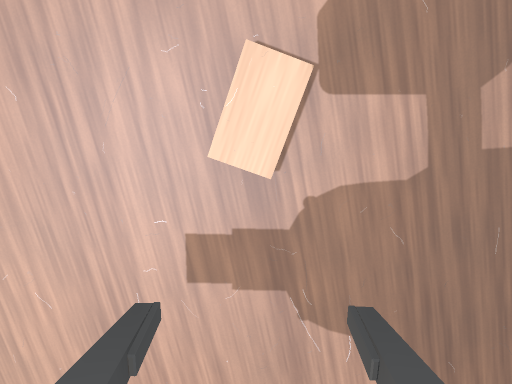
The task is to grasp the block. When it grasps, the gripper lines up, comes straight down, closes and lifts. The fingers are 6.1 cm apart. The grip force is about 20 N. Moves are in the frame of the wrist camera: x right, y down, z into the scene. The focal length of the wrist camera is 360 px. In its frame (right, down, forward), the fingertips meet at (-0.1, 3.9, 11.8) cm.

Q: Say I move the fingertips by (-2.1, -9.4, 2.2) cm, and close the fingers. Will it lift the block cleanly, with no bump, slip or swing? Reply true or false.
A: false
